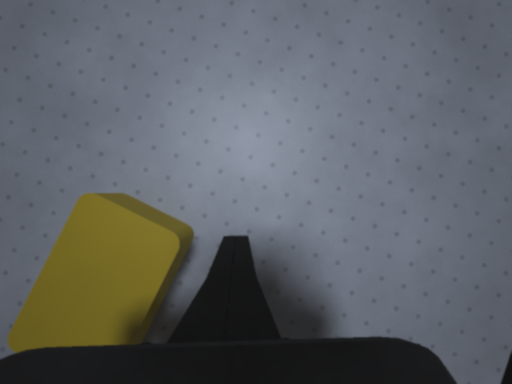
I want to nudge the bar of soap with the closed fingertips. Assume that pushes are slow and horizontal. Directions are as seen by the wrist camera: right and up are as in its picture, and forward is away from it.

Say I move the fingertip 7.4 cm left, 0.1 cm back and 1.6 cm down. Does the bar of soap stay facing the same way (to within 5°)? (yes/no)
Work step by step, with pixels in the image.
The push goes from [236, 240] to [101, 270].
In the image, it goes mostly left.
The center of mass is at [111, 281]. Projected to the push's height, it's at [105, 284].
The push's line passes above the center of mass.
Pushing left, above the center of mass, turns it counterclockwise.
Answer: no

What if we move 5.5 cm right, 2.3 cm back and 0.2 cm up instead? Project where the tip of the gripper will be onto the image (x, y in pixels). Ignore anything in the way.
[354, 247]

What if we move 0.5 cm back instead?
[235, 241]

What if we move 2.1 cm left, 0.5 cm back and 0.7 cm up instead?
[195, 229]
